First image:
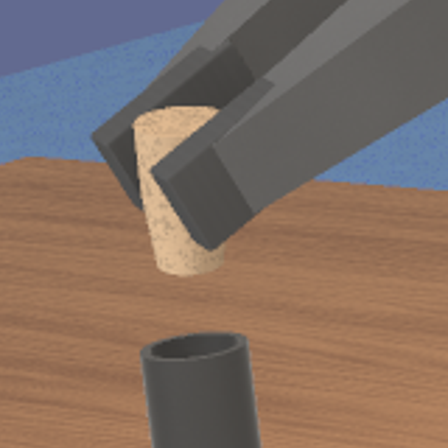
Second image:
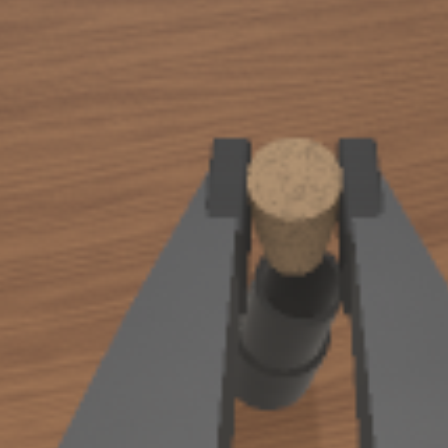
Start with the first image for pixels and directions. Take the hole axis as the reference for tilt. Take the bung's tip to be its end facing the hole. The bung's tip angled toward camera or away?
away
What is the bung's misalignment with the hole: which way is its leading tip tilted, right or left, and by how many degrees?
Left, 2.9 degrees
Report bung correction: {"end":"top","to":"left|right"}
{"end":"top","to":"left"}
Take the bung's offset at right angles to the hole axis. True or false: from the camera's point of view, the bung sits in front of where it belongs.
True
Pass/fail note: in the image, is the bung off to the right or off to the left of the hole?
Off to the right
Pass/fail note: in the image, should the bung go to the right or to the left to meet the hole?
To the left
